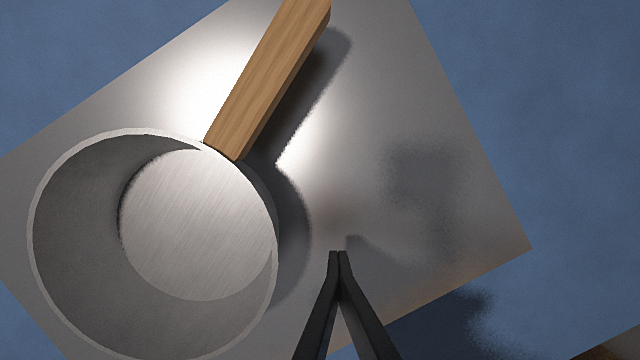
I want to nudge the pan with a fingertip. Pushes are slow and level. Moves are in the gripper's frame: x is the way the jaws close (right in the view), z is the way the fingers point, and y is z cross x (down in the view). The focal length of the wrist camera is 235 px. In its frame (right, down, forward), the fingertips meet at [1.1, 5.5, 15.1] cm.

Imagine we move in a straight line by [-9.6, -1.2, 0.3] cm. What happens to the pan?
It slides along with almost no turn.
